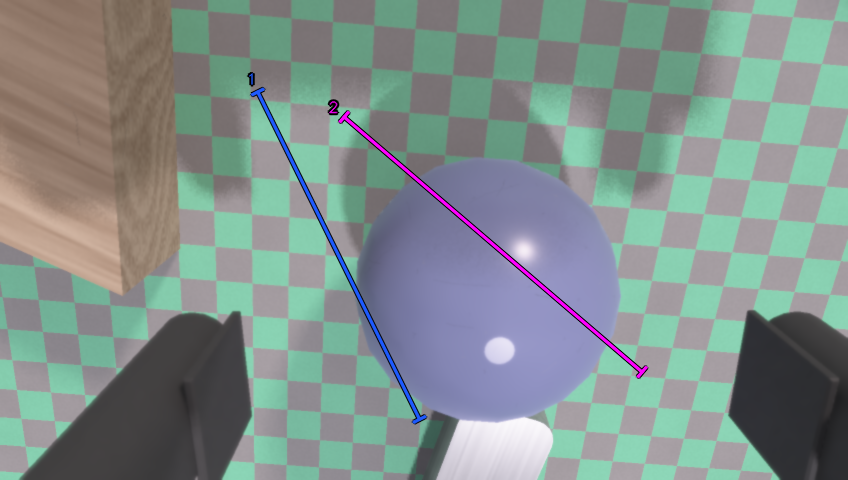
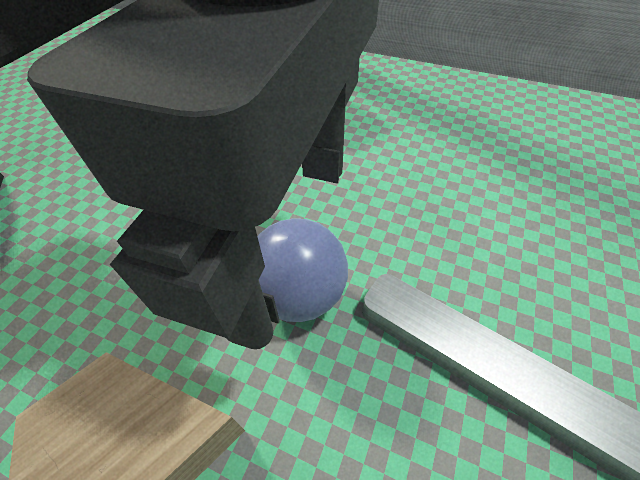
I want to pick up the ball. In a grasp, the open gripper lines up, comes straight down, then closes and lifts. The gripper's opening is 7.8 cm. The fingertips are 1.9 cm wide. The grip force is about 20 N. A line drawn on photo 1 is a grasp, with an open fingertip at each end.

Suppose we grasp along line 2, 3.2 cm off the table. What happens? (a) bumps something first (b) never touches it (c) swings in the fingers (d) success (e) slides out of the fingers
d

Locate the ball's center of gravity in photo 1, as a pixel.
(484, 287)
